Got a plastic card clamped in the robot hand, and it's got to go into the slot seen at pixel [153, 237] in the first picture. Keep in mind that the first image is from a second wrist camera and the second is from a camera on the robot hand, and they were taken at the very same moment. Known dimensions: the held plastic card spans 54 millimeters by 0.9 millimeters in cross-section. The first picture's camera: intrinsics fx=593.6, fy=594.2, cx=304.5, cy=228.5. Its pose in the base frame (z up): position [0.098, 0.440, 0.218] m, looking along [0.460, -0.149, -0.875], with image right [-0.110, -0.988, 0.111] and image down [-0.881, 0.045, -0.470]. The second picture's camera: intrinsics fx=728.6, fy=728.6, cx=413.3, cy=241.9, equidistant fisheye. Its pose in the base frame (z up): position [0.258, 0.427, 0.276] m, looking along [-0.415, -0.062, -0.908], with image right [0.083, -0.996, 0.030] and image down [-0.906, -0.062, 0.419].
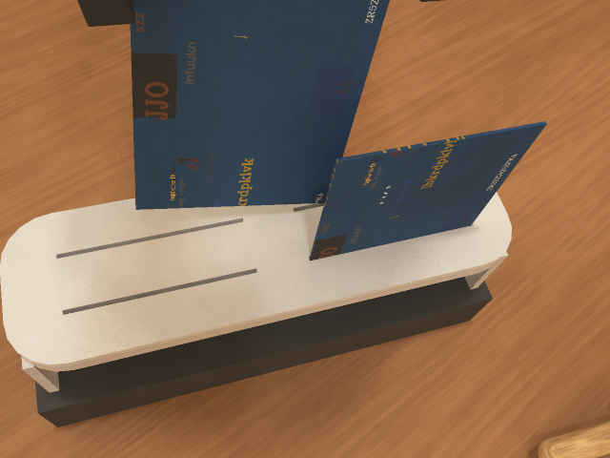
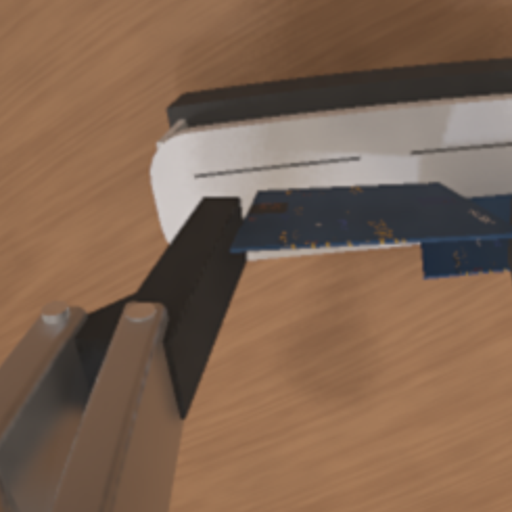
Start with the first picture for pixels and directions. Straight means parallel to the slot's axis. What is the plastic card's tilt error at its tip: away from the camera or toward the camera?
The tip is off by 14° toward the camera.
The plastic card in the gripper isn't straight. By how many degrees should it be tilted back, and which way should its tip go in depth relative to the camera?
14°, tip away from the camera
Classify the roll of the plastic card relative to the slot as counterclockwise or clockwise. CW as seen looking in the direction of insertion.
clockwise
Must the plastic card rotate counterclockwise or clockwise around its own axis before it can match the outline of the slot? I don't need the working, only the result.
counterclockwise
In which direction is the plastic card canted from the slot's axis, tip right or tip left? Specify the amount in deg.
7 degrees left
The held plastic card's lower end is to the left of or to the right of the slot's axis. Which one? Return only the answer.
right
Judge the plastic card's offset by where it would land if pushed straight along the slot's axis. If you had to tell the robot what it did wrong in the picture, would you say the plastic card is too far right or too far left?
I'd say it's too far right.
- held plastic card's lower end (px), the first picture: (236, 205)
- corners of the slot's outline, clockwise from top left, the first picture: (59, 253), (239, 218), (240, 222), (60, 258)
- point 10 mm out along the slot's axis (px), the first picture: (149, 221)
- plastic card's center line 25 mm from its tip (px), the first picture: (246, 134)
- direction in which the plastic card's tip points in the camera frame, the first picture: [-0.18, 0.67, 0.72]
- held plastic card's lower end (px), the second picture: (348, 187)
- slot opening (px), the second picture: (275, 167)
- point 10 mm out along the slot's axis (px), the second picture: (270, 177)
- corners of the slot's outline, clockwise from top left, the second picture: (196, 174), (356, 156), (357, 160), (197, 178)
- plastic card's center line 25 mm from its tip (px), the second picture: (355, 198)
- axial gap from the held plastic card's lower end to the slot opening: 16 mm
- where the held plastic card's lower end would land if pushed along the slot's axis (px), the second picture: (351, 169)
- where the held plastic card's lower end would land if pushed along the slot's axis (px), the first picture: (236, 231)
